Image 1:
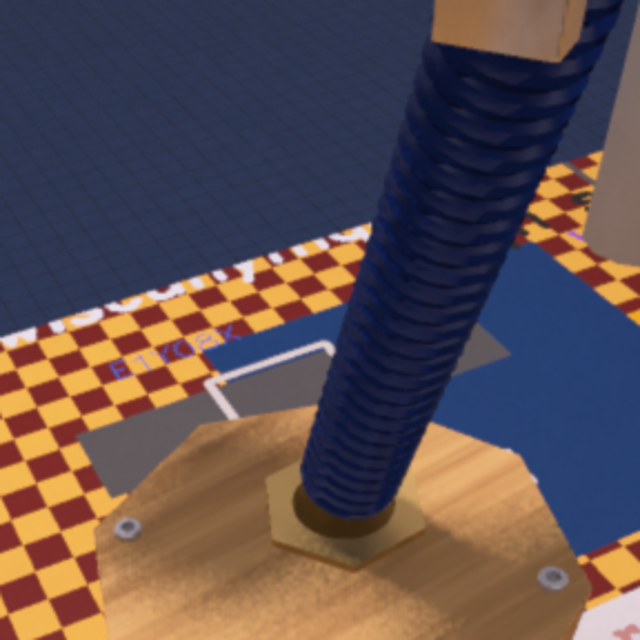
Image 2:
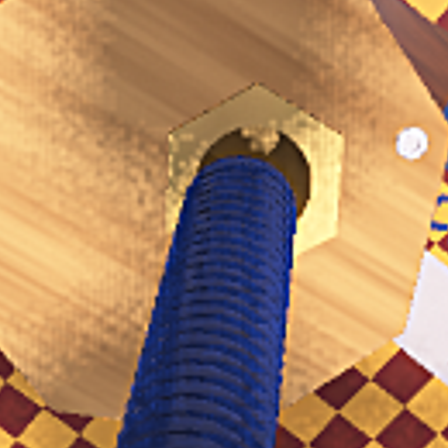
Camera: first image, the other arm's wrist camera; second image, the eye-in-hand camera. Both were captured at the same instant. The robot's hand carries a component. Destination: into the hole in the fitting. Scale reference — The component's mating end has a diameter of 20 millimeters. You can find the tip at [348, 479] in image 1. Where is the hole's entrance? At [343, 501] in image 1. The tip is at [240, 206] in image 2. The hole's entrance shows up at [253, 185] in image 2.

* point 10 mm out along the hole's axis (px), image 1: [345, 465]
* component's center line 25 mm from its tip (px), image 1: [380, 394]
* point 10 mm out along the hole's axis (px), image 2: [256, 197]
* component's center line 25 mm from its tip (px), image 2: [226, 280]
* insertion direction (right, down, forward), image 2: [0.05, -0.38, 0.92]
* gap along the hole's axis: 9.1 mm
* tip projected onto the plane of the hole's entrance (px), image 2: [238, 194]
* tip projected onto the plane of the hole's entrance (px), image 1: [346, 512]

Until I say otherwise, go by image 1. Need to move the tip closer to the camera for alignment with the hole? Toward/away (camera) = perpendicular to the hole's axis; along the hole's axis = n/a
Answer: no

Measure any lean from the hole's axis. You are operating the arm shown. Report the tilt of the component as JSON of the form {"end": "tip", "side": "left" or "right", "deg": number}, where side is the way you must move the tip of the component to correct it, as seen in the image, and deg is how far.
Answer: {"end": "tip", "side": "right", "deg": 10.8}

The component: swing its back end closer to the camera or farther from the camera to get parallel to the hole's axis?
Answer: farther

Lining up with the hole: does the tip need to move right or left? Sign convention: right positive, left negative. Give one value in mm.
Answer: -0.7

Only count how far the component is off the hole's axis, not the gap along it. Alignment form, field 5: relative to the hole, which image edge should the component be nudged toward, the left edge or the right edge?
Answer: Left edge

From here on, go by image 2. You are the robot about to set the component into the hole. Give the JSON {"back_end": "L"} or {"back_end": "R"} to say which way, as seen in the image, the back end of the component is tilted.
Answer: {"back_end": "L"}

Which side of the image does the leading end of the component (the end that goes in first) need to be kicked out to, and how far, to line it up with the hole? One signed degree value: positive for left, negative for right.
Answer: 6.1°

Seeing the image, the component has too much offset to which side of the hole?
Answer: The left

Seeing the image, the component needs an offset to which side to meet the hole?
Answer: The right
